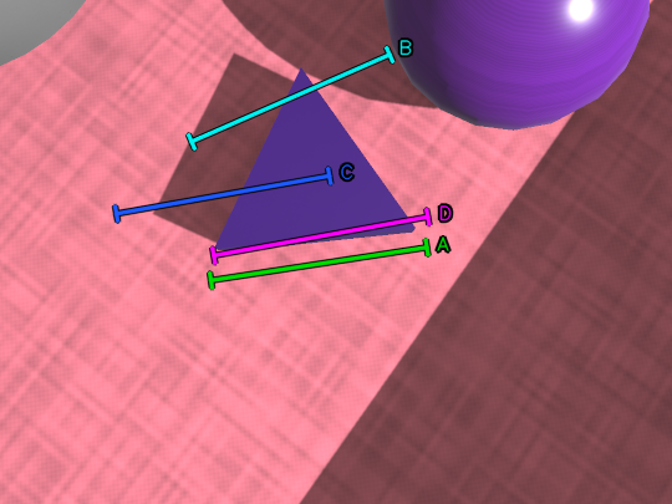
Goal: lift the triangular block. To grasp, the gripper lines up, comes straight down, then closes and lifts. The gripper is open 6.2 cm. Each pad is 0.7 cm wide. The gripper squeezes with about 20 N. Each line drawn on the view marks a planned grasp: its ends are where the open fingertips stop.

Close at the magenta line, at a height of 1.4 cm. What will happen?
It's held firmly, and lifts cleanly.
